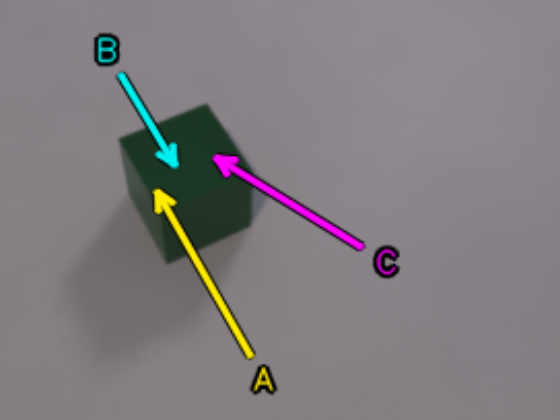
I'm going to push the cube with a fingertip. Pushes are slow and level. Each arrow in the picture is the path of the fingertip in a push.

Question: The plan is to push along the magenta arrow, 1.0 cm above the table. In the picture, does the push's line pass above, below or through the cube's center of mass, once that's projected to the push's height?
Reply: Above it

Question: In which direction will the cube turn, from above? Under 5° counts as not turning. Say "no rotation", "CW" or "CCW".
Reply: CCW
